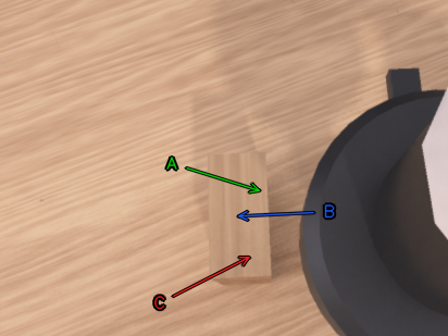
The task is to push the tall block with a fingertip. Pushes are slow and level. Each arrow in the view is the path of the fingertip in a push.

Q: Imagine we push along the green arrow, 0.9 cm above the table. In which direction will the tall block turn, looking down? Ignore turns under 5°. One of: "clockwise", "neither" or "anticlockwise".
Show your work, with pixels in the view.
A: The push goes from (186, 167) to (259, 190).
In the view, it goes mostly right.
The center of mass is at (242, 225). Projected to the push's height, it's at (244, 231).
The push's line passes above the center of mass.
Pushing right, above the center of mass, turns it clockwise.
Answer: clockwise
